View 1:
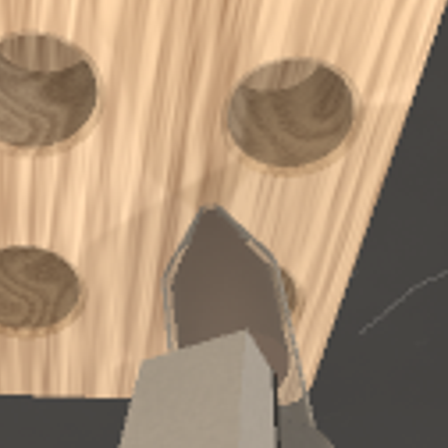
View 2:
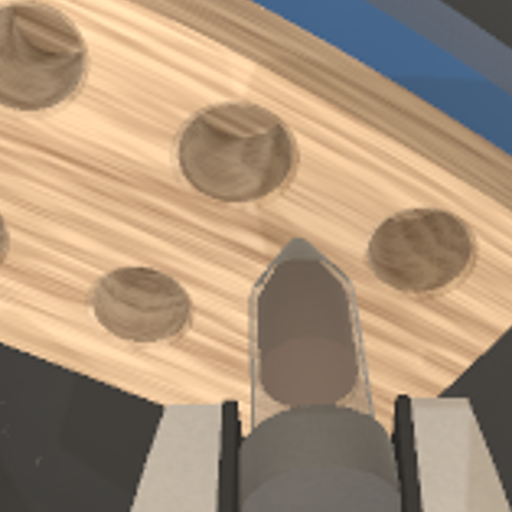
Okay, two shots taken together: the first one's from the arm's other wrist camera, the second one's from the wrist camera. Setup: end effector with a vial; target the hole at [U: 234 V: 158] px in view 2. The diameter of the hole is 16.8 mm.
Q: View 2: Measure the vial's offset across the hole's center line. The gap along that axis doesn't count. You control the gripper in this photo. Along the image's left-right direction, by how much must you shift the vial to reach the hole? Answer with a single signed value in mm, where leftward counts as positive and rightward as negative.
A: +10.3 mm

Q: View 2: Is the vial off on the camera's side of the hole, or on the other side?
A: the other side

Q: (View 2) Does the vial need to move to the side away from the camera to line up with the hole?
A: No

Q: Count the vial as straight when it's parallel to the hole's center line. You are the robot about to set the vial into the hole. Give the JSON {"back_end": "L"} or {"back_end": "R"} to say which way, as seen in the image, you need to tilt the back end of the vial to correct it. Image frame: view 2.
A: {"back_end": "L"}
